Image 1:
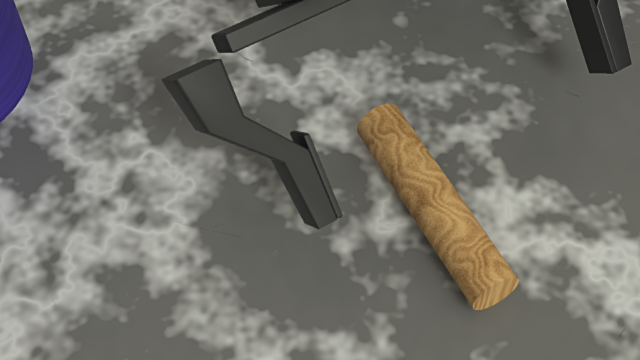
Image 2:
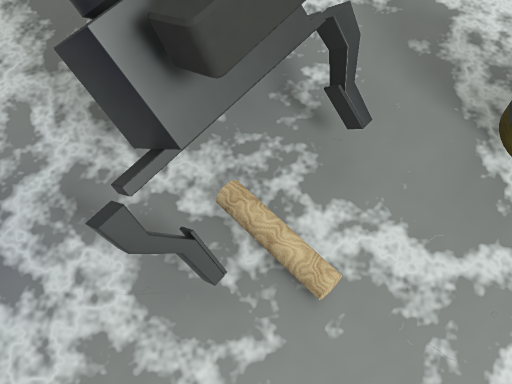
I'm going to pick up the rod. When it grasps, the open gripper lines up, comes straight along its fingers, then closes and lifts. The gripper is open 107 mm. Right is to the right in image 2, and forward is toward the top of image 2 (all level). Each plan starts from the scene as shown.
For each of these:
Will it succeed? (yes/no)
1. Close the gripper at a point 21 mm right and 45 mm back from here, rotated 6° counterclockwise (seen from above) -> no
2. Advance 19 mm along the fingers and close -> yes
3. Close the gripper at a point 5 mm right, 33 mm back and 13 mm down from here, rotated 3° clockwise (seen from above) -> yes
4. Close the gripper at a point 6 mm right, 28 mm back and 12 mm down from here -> yes
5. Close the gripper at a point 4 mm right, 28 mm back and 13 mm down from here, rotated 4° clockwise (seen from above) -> yes
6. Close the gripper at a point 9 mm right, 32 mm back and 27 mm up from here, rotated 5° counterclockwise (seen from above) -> no
